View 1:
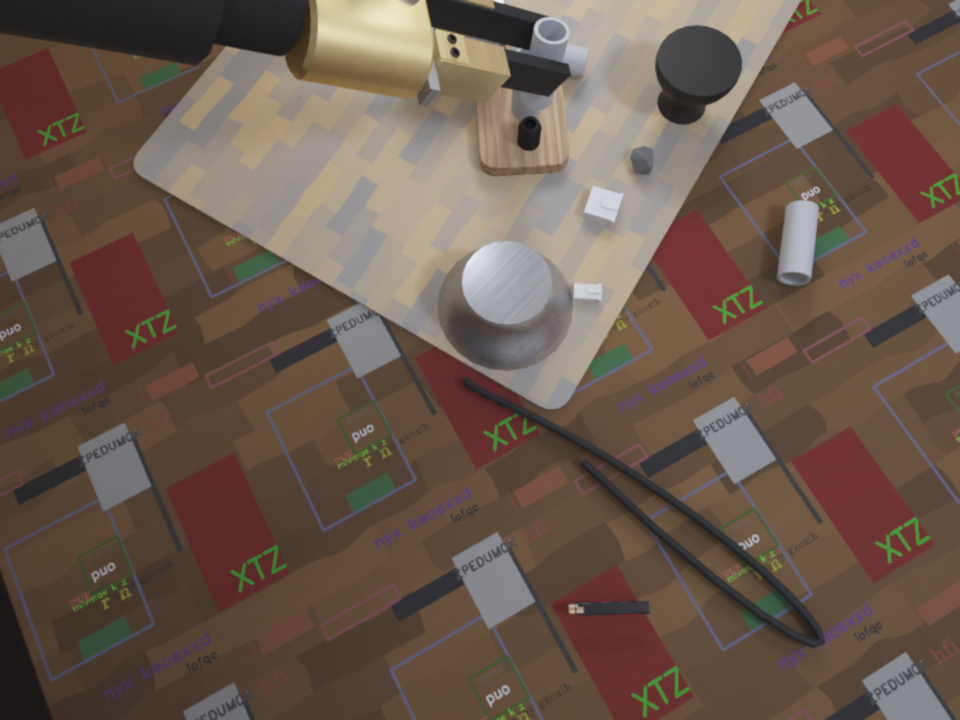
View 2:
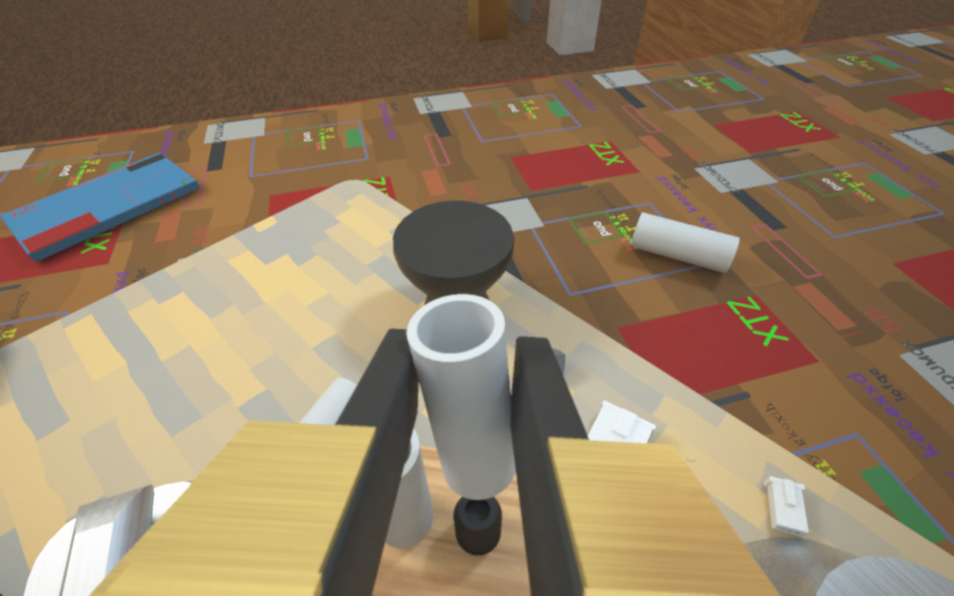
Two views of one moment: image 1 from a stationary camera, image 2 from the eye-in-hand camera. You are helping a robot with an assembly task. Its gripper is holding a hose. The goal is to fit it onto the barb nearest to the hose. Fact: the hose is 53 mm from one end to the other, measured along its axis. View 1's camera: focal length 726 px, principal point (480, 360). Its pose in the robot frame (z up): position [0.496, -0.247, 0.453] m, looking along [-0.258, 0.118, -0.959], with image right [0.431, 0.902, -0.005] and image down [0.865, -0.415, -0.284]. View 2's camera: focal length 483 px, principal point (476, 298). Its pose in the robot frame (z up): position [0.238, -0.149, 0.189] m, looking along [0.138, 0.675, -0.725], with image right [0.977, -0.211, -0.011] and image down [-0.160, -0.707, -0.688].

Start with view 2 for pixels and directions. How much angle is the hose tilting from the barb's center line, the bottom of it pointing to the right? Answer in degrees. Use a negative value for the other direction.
+4.9
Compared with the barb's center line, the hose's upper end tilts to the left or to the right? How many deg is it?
4.9° left
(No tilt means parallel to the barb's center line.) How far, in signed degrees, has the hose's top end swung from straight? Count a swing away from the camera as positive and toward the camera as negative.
+7.4°
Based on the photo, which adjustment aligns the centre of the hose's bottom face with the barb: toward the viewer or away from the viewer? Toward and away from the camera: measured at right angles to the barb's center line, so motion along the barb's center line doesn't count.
toward
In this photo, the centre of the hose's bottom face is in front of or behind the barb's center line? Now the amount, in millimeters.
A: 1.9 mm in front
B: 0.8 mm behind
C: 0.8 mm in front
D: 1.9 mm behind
D
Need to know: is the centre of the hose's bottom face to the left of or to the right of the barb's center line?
right
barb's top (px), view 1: (530, 124)
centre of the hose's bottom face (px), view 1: (536, 97)
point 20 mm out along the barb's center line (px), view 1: (532, 105)
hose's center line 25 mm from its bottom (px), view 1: (543, 67)
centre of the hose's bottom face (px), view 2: (479, 464)
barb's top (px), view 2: (477, 509)
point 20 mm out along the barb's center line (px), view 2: (476, 483)
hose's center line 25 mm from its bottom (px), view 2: (469, 408)
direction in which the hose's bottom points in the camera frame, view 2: [0.10, 0.77, 0.63]
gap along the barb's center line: 28.4 mm
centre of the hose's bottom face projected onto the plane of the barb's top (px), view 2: (480, 503)
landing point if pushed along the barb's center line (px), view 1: (533, 124)
